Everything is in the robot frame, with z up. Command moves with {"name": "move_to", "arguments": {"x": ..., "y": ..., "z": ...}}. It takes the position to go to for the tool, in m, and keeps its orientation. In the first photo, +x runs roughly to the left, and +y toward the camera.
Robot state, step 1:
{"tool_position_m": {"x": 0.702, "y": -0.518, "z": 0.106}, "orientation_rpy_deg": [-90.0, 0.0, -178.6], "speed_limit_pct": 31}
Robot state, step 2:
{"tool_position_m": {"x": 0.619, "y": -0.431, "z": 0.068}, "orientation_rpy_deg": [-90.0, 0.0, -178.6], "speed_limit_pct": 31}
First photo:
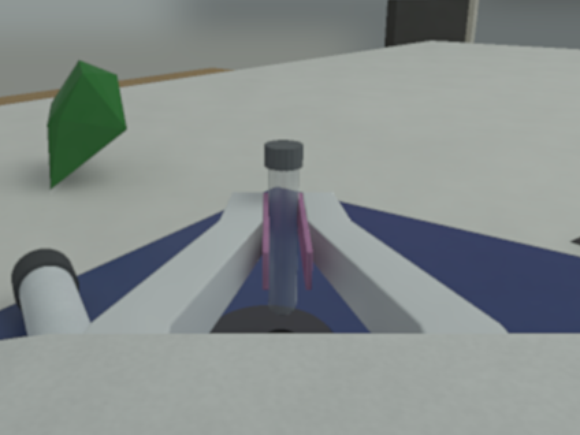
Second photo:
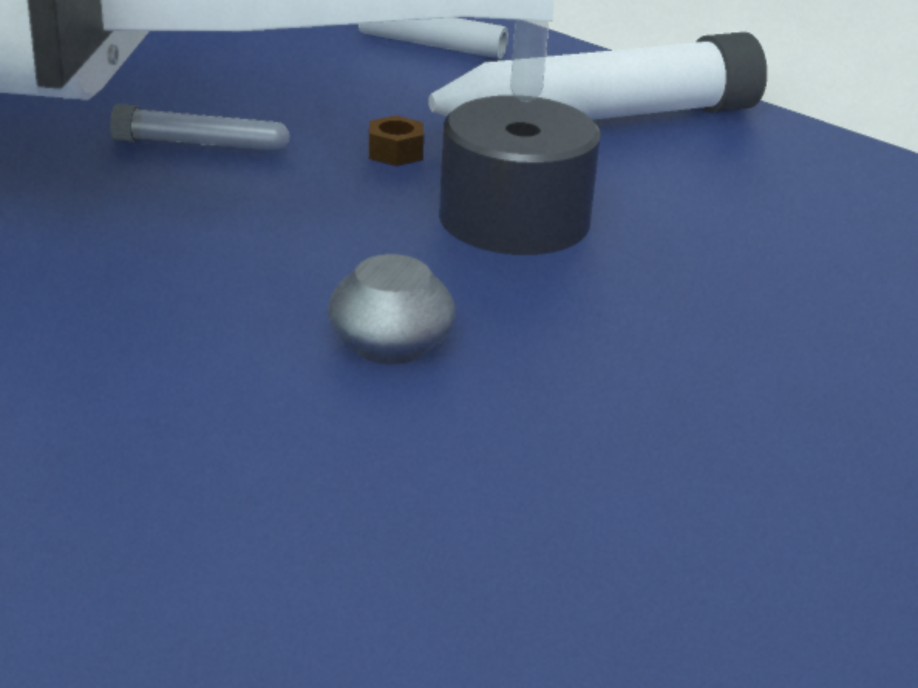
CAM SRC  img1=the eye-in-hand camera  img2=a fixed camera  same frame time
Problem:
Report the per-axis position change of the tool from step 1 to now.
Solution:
{"x": -0.083, "y": 0.087, "z": -0.038}

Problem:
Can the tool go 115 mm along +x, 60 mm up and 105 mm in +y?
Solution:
{"name": "move_to", "arguments": {"x": 0.734, "y": -0.326, "z": 0.128}}

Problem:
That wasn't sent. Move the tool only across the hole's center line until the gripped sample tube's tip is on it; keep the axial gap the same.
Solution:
{"name": "move_to", "arguments": {"x": 0.619, "y": -0.431, "z": 0.068}}
